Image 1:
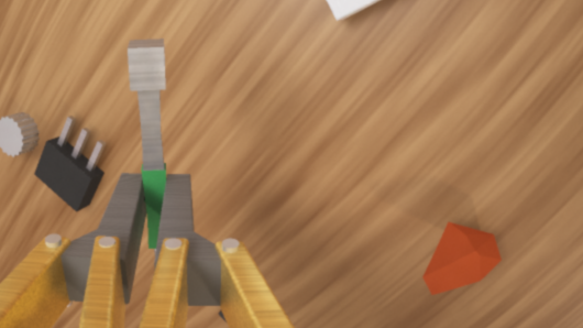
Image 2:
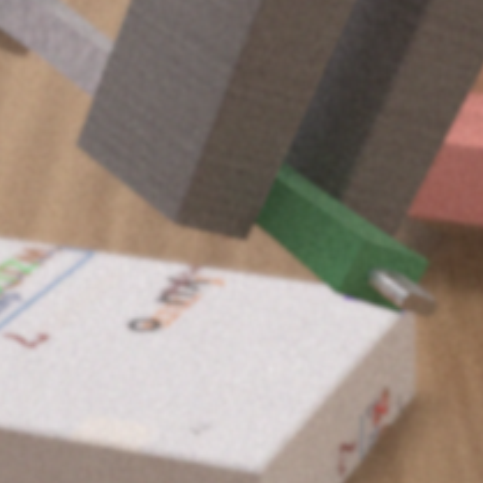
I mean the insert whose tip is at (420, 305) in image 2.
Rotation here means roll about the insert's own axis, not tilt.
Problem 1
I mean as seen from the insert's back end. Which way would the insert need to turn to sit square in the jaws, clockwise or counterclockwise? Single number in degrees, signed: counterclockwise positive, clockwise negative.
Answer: -4.5
